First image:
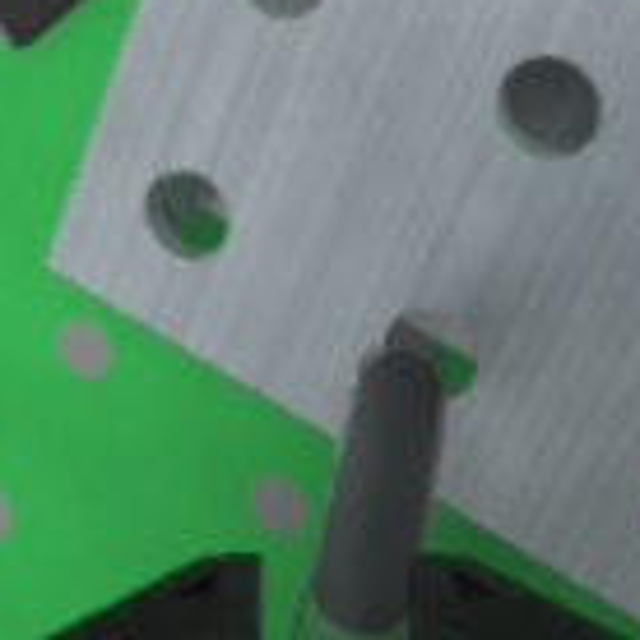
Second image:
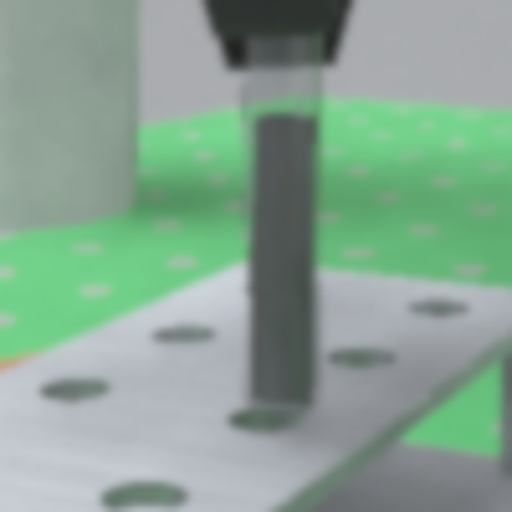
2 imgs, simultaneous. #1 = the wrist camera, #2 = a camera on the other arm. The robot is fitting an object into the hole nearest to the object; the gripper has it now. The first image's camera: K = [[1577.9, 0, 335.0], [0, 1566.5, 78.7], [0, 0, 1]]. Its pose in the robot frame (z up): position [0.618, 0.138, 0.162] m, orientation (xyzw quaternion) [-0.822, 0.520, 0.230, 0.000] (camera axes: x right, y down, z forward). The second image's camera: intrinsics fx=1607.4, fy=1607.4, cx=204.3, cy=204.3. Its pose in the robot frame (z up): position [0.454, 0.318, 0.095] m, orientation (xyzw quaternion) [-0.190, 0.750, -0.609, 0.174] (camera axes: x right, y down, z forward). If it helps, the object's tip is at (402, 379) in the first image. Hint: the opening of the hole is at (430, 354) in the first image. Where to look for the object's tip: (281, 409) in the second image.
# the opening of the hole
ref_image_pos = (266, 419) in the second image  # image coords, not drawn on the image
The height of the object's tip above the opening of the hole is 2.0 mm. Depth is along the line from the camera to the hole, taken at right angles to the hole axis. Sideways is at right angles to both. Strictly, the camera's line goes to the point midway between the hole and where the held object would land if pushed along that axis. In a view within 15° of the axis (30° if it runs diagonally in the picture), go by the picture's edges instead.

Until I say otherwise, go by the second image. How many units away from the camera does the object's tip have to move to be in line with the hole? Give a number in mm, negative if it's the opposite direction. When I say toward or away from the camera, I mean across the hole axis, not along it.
2.3

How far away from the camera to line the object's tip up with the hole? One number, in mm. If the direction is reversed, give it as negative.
2.3

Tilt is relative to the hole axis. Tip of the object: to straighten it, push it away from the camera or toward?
Away

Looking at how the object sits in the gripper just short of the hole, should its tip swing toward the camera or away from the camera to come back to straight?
Its tip should swing 15° away from the camera.

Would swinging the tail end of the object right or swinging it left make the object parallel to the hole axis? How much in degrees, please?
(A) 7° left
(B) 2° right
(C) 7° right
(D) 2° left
D
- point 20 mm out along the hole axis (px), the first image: (352, 447)
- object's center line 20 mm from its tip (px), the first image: (381, 486)
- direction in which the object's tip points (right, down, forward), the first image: [0.12, -0.27, 0.96]
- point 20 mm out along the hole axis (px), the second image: (262, 258)
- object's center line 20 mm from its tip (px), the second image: (283, 241)
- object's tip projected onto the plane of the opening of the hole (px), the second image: (281, 425)
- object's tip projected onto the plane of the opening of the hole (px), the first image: (409, 370)
